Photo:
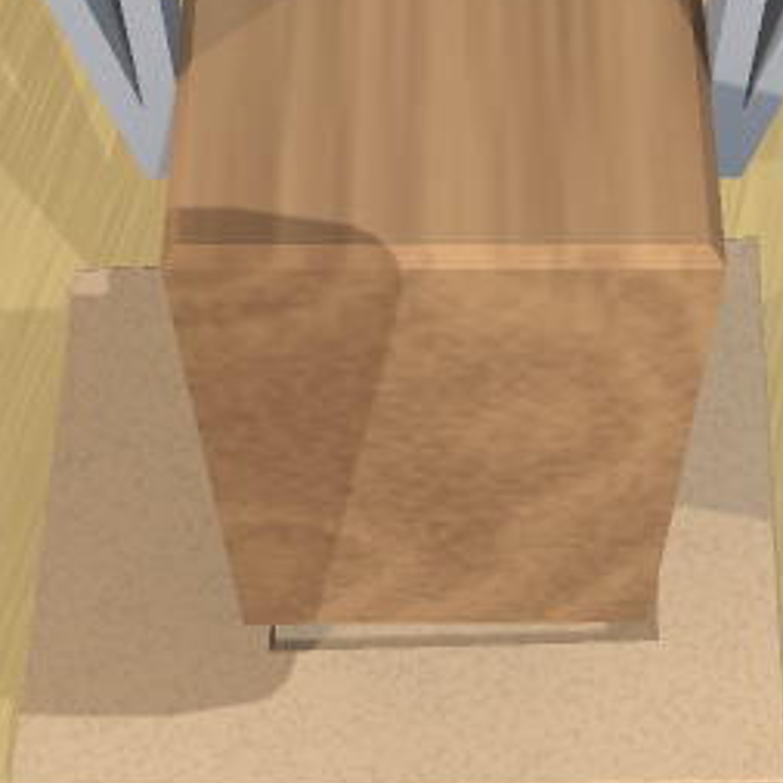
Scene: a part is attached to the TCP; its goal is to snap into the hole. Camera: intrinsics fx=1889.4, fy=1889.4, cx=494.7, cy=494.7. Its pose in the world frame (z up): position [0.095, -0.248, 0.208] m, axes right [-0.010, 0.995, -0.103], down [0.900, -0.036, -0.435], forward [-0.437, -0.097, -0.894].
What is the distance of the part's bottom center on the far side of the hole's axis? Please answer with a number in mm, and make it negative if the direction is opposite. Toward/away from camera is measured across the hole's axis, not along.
-3
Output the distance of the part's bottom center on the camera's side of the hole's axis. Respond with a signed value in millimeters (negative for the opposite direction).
+3
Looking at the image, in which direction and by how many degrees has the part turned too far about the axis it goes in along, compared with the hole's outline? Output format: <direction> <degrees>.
counterclockwise 2
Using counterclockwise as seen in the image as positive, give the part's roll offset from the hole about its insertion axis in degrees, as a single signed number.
2
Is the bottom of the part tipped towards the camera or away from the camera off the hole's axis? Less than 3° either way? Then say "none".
none
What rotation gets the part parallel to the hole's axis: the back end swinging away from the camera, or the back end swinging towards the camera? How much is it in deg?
1° towards
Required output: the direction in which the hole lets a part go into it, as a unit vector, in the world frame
[0.00, 0.00, -1.00]
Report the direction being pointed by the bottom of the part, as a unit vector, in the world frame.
[0.04, -0.12, -0.99]
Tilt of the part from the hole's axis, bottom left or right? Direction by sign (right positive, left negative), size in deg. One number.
-7
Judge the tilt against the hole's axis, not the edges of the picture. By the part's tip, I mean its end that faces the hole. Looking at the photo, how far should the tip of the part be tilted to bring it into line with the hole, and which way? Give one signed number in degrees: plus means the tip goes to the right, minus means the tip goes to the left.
7°
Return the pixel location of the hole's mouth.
(465, 470)
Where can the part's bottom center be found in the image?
(445, 453)
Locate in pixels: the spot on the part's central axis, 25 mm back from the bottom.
(445, 319)
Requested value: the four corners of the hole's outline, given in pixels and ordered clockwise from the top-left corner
(290, 317), (648, 301), (658, 640), (268, 651)
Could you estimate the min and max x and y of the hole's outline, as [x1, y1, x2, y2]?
[268, 301, 658, 651]
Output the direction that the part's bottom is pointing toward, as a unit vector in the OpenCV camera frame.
[-0.02, 0.47, 0.88]
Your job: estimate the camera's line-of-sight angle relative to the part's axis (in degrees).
30
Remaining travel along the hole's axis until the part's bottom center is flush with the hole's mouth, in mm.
10 mm
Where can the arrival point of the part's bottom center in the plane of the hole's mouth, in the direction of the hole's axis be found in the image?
(458, 497)
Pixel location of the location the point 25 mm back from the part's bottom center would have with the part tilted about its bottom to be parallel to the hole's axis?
(411, 329)
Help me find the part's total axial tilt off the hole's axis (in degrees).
7
